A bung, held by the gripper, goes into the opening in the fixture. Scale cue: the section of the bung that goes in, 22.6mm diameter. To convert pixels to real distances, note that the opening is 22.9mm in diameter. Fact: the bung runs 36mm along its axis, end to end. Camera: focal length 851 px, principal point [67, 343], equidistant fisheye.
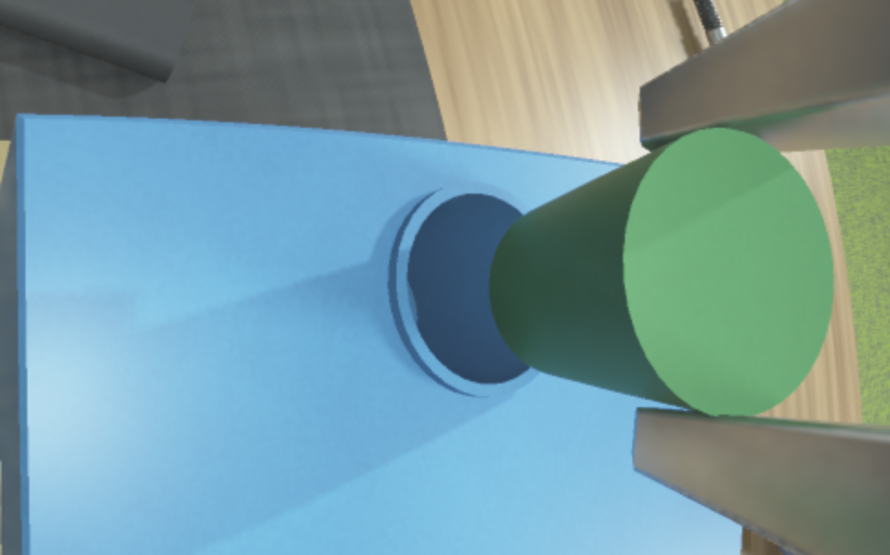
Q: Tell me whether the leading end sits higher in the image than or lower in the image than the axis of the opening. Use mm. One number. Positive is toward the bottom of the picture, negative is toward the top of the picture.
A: +2.1
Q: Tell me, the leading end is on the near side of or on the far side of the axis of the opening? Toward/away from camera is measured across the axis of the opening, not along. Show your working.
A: Leading end at [565, 289], opening at [487, 287]
Gap along the axis ≈ 3.9 mm
Pushed straight in, it lands at [546, 293]
Its miss has a component of 56.8 px to the far side
Scale that way ≈ 6.18 px/mm
Offset = 56.8 / 6.18 = 9.2 mm
Answer: Far side
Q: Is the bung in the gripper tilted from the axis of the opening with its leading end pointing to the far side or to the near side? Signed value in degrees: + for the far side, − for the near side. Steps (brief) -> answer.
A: Leading end at [565, 289]
30 mm back along its center line: [702, 275]
If it were straight, that would be at [758, 252]
The difference has a component of 49.7 px to the near side
At about 6.04 px/mm, that's 49.7 / 6.04 = 8.2 mm
Its tail end leans asin(8.2 / 30) = 16° that way, so its leading end points to the far side
Answer: +16
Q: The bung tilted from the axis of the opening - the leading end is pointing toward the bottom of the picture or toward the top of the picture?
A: Up
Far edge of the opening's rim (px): [555, 274]
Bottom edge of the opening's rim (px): [504, 382]
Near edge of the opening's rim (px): [409, 302]
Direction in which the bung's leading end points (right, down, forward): [0.13, -0.02, 0.99]
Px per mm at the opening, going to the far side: 6.5
